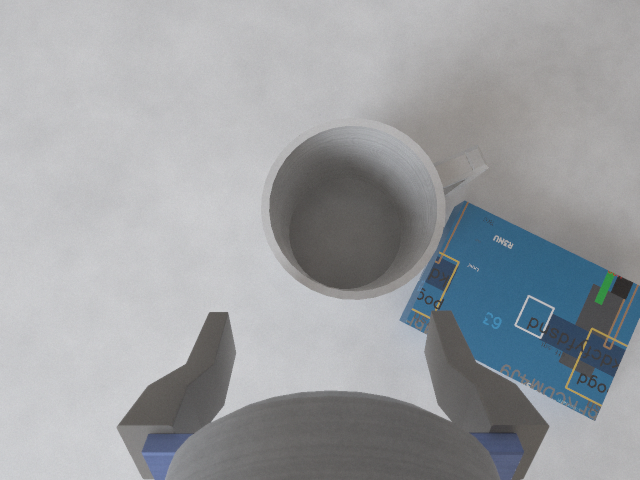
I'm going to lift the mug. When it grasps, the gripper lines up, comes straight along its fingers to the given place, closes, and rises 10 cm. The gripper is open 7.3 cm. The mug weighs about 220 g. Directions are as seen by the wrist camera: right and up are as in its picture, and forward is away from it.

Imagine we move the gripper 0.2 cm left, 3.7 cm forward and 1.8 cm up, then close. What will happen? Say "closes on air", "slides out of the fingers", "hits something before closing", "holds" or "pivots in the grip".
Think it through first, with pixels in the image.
Open fingertips: [244, 276] and [402, 274]
Their height above the table: 7.4 cm
Way in: a finger hits the mug at [410, 277].
Answer: hits something before closing
